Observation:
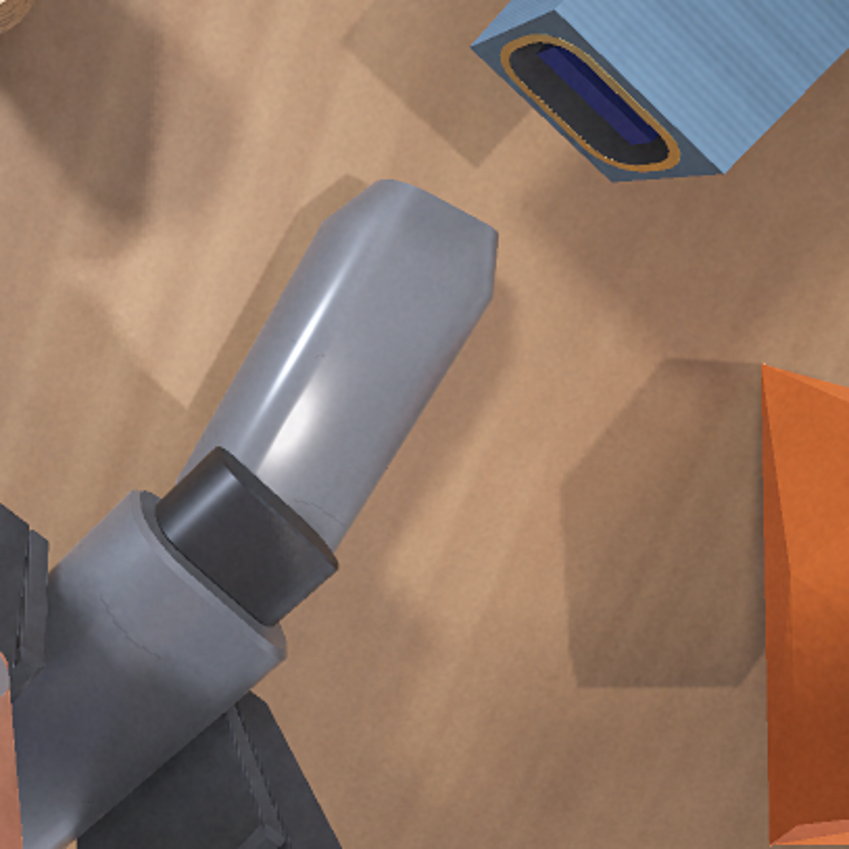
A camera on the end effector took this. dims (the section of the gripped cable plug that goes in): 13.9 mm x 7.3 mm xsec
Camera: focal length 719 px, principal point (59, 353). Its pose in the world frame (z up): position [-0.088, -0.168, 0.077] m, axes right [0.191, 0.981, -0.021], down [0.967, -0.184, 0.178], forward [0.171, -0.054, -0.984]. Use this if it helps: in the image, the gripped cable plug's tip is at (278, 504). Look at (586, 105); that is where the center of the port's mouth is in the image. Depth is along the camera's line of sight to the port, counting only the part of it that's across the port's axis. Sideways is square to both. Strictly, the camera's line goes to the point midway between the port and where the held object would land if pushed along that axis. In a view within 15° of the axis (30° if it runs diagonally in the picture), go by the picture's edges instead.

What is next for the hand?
Tilt the gripped cable plug's tail end 3.6 degrees to the right and 2.0 degrees toward the viewer, pivoting on its tip. Move the gripped cable plug 4 mm to the left and 2 mm away from the viewer. Then guide it straight in.

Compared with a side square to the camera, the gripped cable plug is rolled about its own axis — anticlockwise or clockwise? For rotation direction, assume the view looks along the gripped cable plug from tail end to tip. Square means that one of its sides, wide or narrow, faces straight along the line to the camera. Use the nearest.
clockwise

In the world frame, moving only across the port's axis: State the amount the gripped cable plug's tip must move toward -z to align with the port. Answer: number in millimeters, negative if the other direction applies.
3

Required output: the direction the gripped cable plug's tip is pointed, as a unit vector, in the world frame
[-0.60, 0.80, 0.06]

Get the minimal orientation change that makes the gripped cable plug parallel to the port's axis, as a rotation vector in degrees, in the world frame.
[-3, -2, 2]
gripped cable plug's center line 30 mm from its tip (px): (41, 721)
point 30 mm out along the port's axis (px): (325, 385)
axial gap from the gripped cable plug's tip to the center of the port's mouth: 40 mm
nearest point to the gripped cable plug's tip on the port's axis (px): (245, 471)
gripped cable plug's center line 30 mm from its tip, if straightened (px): (51, 743)
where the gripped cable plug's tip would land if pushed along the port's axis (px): (641, 122)
